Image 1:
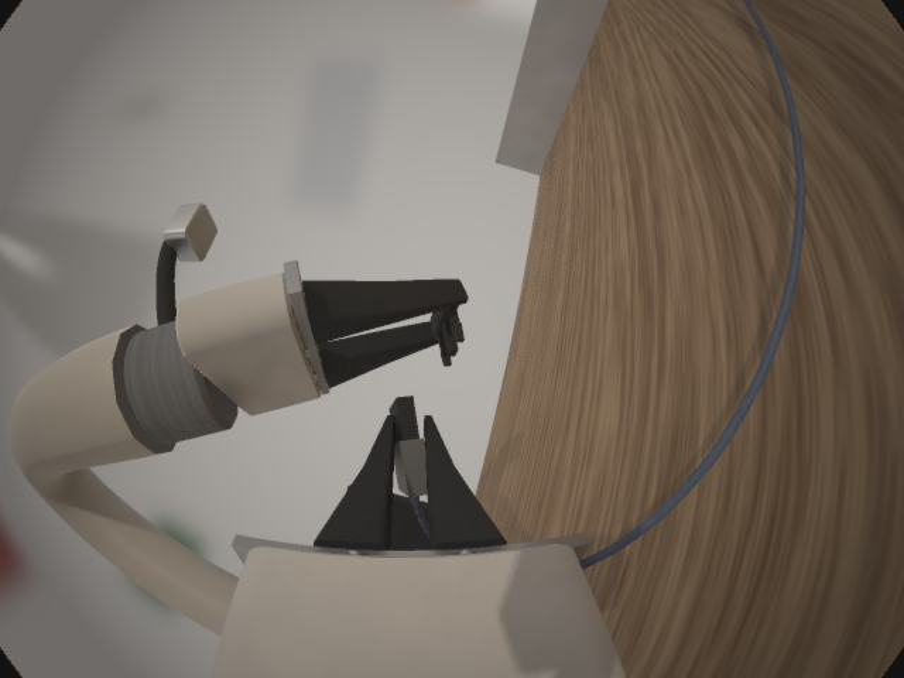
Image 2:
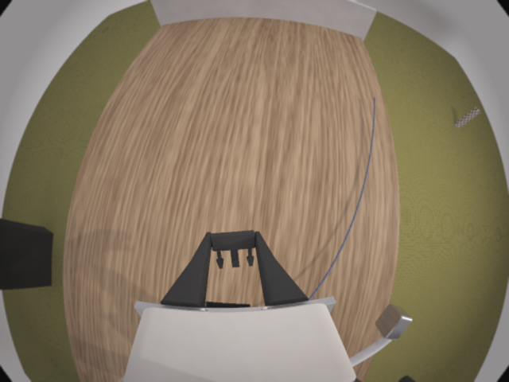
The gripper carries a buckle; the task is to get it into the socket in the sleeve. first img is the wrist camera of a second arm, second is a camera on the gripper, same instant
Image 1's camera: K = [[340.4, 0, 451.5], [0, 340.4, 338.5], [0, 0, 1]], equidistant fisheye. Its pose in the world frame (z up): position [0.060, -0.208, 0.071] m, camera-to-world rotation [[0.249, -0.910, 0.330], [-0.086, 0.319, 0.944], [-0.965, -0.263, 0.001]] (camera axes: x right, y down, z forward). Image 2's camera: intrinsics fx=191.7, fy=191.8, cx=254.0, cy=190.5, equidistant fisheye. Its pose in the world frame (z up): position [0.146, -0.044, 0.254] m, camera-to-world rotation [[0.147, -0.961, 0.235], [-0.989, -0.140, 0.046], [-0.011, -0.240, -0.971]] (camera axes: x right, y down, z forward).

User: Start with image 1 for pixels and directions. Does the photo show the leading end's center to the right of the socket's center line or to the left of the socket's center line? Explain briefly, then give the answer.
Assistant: Leading end at (453, 353), socket at (399, 403)
Gap along the axis ≈ 22.8 mm
Pushed straight in, it lands at (460, 394)
Its miss has a component of 61.5 px right
Scale that way ≈ 1.88 px/mm
Offset = 61.5 / 1.88 = 32.7 mm
So: Right
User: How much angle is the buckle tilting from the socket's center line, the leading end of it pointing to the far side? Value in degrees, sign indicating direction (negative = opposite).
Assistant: -10
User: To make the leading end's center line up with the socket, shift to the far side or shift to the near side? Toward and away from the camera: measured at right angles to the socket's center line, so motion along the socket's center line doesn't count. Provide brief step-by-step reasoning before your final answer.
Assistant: Image 1: leading end at (453, 353), socket at (399, 403)
Image 2: leading end at (235, 266), socket at (228, 306)
Let g be the gap along the axis, d the offset away from image 1's camera, and s the offset to the right in image 1
s ≈ 32.7 mm
In image 1 it looks 22.7 mm out along the axis: 0.99 g - 0.14 d + 0.01 s = 22.7
In image 2 it looks 3.9 mm across the axis (right is positive): -0.99 d + 0.17 s = 3.9
Solving: g = 22.8 mm, d = 1.7 mm
So: Near side
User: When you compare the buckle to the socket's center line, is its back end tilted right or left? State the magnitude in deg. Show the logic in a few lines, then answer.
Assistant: Leading end at (453, 353)
20 mm back along its center line: (446, 323)
If it were straight, that would be at (447, 320)
The difference has a component of 1.3 px left
At about 1.73 px/mm, that's 1.3 / 1.73 = 0.8 mm
Its back end leans asin(0.8 / 20) = 2° that way, so its leading end points right
So: Left, 2°
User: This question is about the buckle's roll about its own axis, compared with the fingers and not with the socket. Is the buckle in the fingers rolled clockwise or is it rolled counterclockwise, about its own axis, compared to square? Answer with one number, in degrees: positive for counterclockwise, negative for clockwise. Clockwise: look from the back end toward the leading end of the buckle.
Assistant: 1
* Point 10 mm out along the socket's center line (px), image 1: (397, 384)
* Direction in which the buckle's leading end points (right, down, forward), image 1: [0.21, 0.86, -0.46]
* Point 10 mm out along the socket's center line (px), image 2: (228, 298)
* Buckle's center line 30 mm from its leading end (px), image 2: (232, 238)
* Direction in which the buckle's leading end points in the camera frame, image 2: [0.05, 0.98, 0.20]
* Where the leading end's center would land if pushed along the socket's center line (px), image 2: (234, 284)
